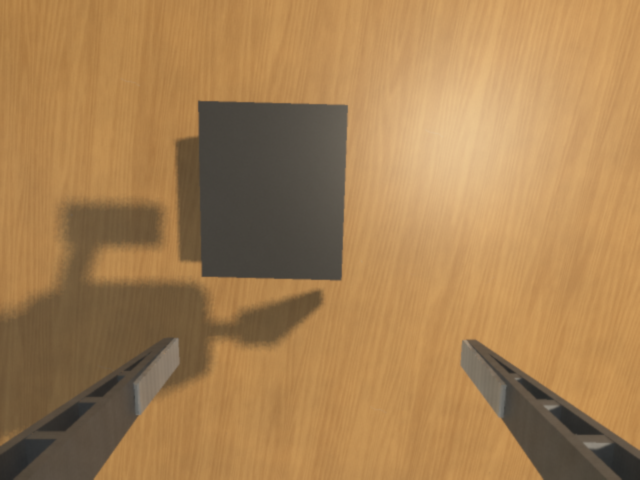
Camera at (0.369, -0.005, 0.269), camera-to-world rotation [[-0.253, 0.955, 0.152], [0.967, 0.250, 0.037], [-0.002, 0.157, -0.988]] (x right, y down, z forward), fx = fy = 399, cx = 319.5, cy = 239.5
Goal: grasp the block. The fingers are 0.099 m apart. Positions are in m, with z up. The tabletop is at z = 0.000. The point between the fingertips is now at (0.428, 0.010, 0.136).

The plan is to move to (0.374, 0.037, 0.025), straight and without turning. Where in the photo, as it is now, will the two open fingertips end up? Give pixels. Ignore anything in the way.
(303, 201) and (466, 202)

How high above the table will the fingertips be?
0.025 m

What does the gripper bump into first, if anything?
The block

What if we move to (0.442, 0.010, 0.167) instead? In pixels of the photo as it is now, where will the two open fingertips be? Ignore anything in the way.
(131, 442) and (483, 445)

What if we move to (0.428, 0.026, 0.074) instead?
(252, 305) and (447, 306)

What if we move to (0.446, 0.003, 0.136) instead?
(149, 391) and (426, 392)

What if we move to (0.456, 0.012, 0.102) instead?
(198, 375) and (419, 377)
